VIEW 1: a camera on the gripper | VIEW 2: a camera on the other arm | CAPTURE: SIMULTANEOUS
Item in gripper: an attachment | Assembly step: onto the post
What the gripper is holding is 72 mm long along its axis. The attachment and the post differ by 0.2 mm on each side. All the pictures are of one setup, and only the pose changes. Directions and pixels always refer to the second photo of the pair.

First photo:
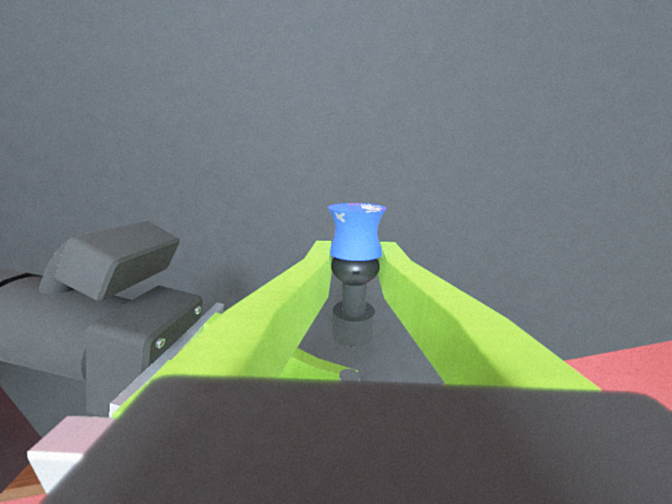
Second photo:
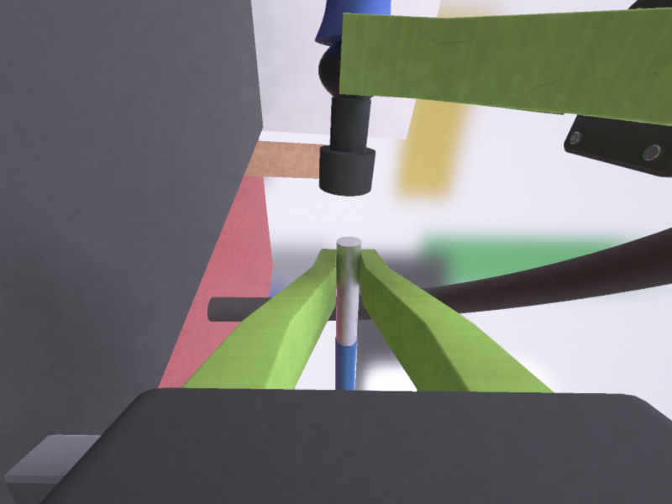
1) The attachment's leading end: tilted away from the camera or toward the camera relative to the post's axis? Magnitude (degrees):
away, 5 degrees
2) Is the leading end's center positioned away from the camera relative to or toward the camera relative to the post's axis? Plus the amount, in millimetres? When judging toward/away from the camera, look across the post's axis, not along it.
toward, 1 mm

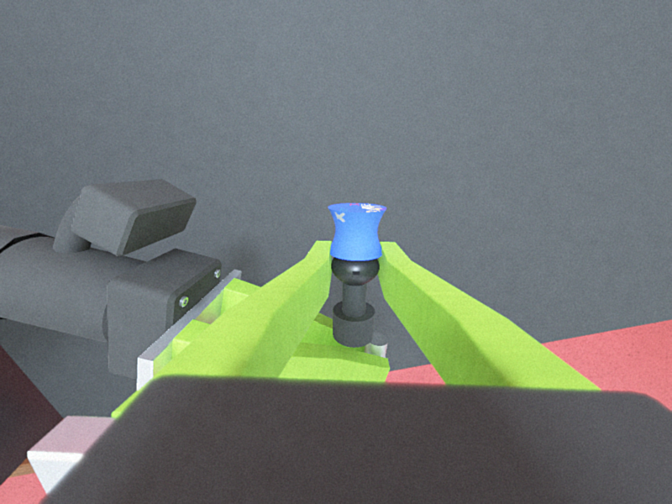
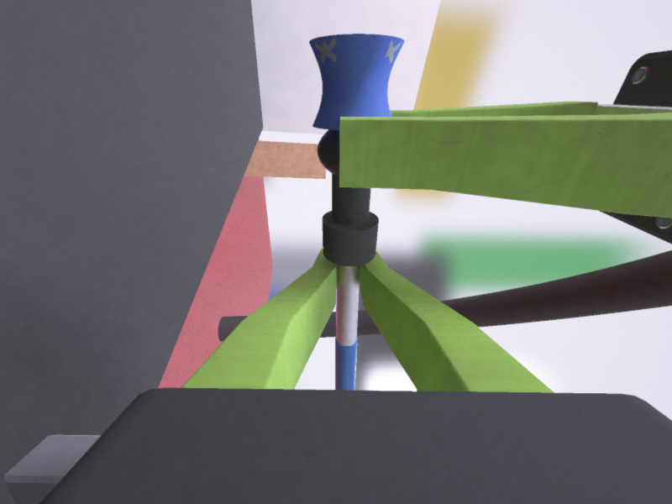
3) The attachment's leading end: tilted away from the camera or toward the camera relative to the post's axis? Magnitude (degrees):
away, 5 degrees
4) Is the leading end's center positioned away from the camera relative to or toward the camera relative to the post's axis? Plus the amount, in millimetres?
toward, 14 mm

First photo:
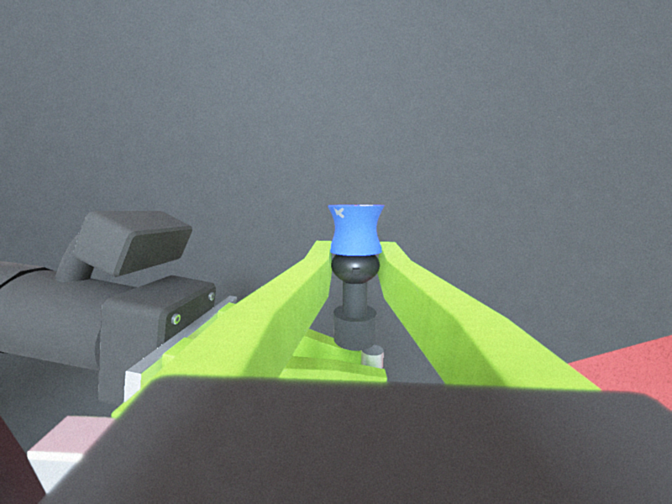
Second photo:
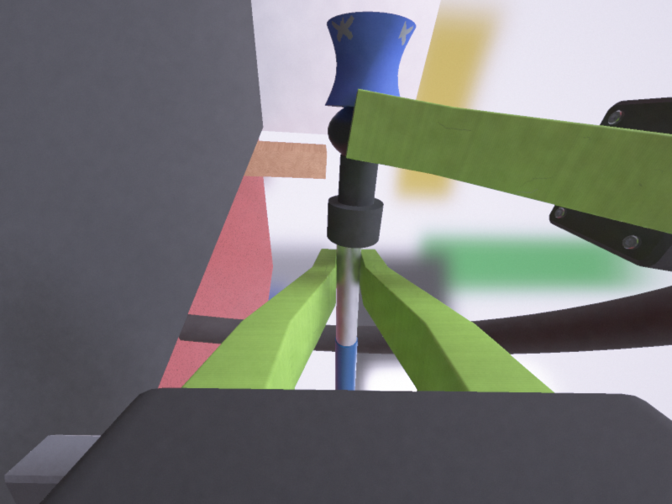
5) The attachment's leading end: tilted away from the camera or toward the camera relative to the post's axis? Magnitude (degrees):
away, 1 degree
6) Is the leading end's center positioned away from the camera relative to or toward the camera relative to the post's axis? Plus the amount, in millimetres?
toward, 10 mm

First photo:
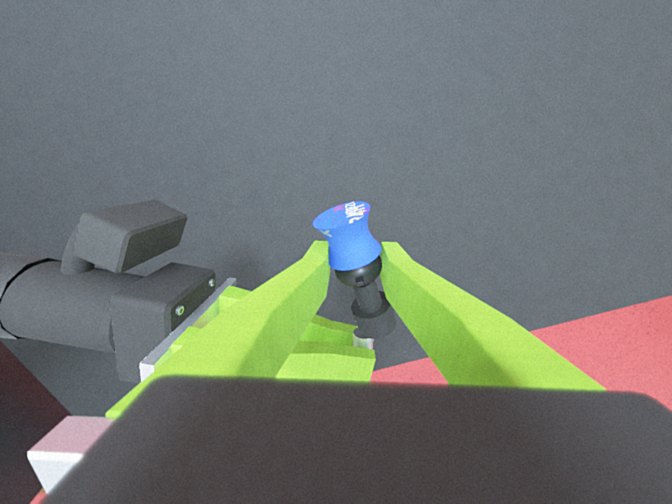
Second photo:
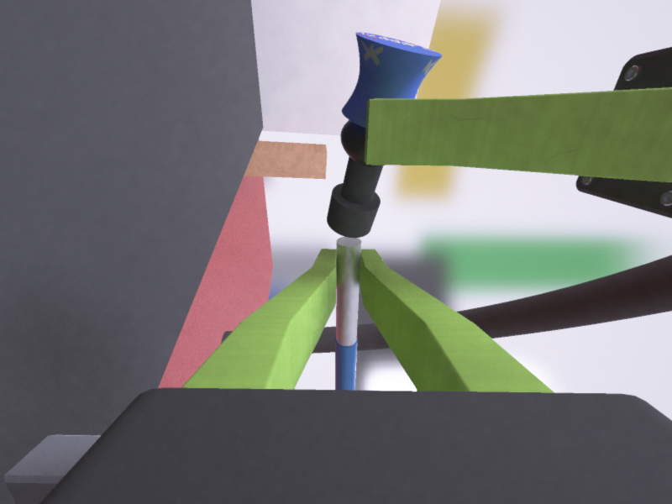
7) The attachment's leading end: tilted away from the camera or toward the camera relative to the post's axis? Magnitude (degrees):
away, 18 degrees
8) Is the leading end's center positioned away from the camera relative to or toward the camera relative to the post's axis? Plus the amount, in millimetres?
away, 8 mm

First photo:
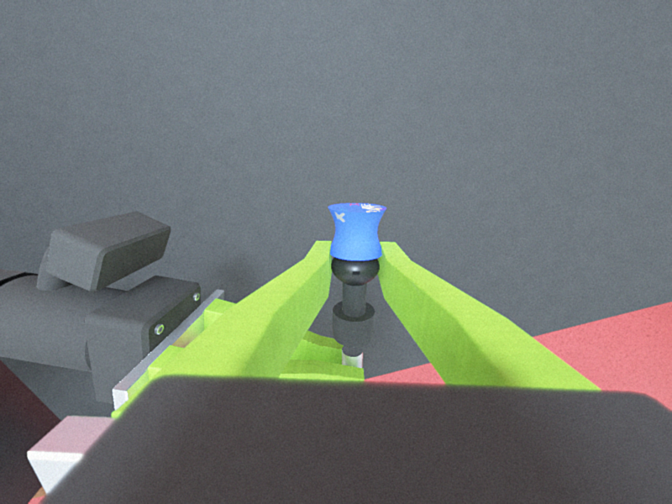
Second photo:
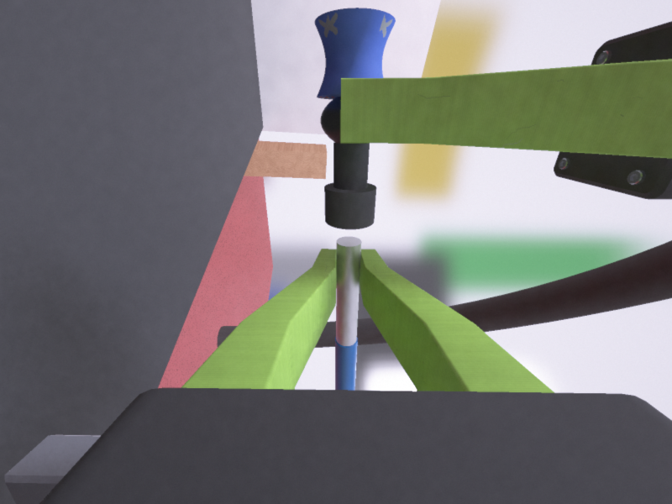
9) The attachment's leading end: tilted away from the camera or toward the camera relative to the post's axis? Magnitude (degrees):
0 degrees
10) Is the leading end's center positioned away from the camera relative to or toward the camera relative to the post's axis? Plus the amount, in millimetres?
0 mm

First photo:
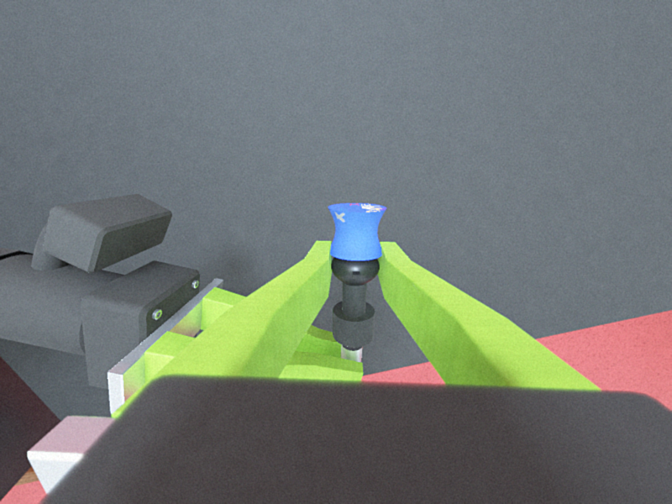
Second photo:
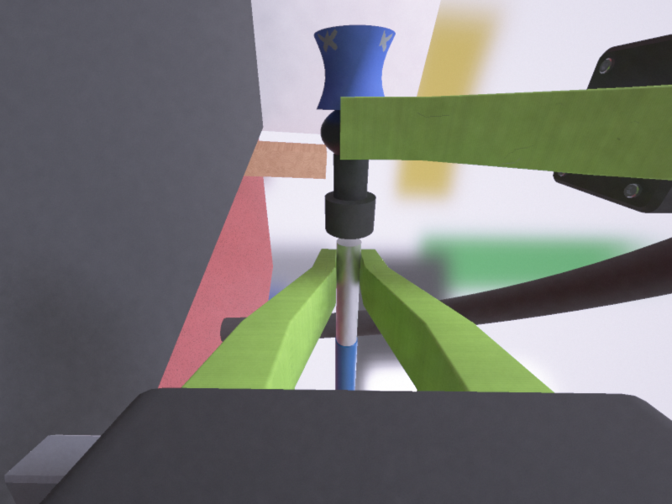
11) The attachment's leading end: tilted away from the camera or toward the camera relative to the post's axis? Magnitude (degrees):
away, 3 degrees
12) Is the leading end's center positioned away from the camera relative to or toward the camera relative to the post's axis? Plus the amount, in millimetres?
0 mm
